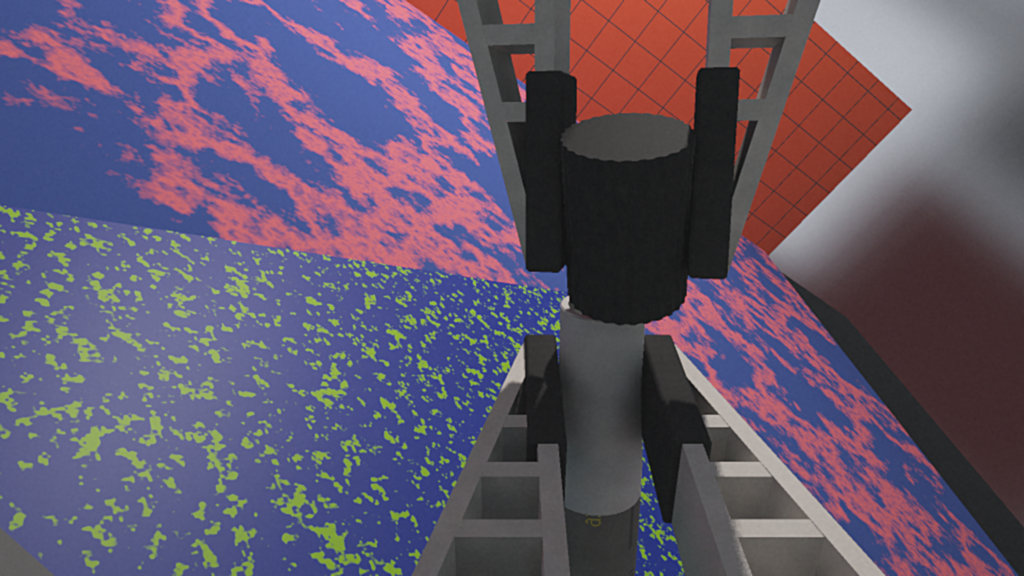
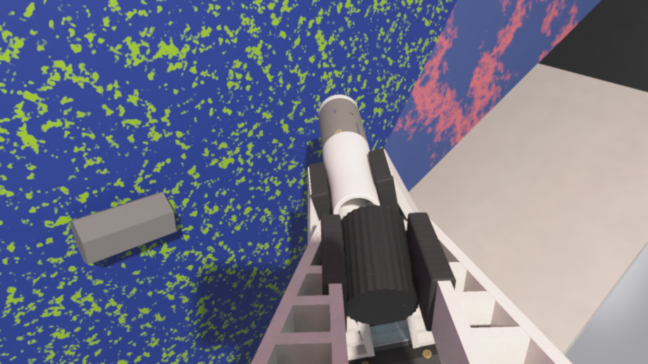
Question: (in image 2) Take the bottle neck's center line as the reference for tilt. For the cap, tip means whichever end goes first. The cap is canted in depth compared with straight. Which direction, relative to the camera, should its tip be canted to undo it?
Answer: Away from the camera

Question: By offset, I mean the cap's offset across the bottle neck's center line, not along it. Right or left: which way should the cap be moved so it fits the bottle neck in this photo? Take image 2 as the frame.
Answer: left

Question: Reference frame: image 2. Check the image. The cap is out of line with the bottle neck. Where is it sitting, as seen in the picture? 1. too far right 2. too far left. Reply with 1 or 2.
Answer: 1

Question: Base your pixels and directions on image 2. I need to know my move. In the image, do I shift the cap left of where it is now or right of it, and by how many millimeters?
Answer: Left of it, 4.1 mm

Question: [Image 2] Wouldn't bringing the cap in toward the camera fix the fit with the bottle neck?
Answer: Yes

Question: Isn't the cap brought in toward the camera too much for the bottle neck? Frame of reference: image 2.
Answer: No

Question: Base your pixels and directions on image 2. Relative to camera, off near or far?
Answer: Far

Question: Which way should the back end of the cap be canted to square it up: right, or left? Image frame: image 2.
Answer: It should be canted right.

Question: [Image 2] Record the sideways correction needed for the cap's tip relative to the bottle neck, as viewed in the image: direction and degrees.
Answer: Left, 4°

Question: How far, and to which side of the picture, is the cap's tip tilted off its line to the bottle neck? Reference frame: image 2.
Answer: 4° to the right
